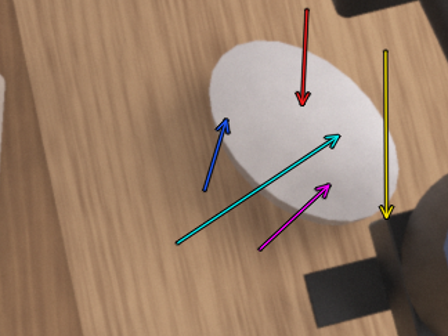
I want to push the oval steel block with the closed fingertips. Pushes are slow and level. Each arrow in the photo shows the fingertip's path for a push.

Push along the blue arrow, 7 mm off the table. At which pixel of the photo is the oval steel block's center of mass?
(300, 136)

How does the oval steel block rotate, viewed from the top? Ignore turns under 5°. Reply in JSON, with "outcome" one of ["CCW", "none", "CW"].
{"outcome": "CW"}
